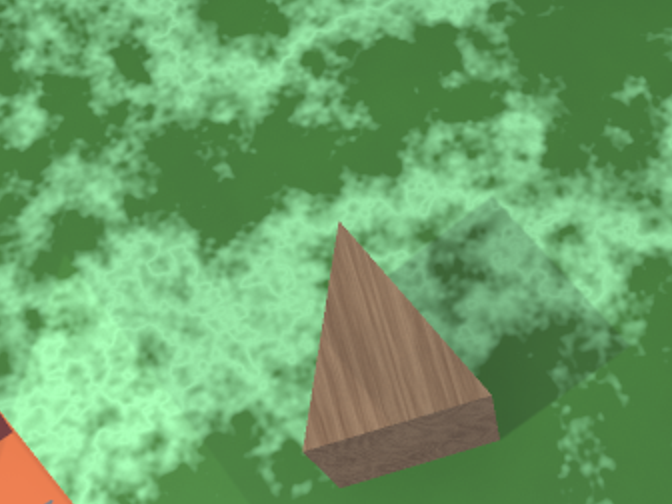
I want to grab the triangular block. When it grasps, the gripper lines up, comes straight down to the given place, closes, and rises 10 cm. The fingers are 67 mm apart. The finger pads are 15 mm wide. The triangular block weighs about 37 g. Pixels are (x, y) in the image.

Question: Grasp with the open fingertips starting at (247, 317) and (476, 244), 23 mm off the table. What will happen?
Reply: It's held firmly, and lifts cleanly.
